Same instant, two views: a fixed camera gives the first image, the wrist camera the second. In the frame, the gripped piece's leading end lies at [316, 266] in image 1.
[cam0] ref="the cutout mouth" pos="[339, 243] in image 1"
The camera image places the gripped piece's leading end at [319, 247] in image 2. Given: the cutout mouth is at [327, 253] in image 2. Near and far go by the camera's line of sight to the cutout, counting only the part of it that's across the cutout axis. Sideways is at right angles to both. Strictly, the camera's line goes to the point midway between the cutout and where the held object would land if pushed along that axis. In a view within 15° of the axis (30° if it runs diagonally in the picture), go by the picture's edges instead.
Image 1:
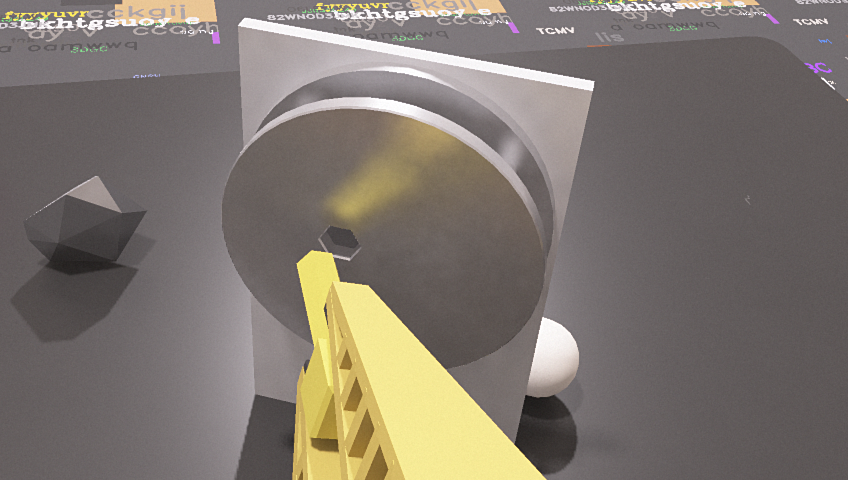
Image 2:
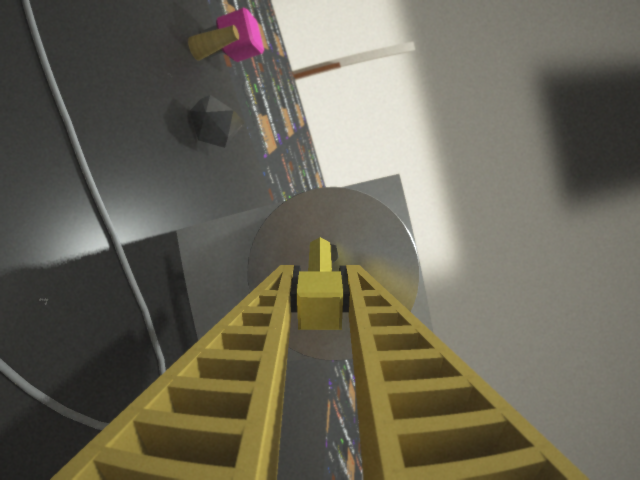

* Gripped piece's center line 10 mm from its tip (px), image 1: [323, 292]
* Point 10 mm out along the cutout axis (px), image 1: [327, 269]
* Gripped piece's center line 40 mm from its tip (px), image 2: [319, 297]
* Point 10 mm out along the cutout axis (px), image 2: [323, 254]
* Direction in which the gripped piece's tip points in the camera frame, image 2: [0.00, -0.38, 0.92]
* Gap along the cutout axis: 8.4 mm
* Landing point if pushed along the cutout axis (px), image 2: [323, 247]
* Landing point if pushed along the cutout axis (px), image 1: [327, 244]
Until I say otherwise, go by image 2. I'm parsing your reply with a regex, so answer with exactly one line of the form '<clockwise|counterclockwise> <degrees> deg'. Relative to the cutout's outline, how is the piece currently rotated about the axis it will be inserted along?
clockwise 14 deg
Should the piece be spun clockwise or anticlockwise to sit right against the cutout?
anticlockwise
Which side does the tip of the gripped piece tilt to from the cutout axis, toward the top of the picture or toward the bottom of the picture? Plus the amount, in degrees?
Up, 24°
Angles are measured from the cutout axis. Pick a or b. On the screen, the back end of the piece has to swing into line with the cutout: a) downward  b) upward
b
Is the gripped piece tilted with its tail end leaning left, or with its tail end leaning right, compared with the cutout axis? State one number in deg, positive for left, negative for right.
-10
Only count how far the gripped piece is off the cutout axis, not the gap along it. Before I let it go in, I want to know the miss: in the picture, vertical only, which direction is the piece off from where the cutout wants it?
Up
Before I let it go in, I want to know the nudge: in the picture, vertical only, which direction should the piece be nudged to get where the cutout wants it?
Down
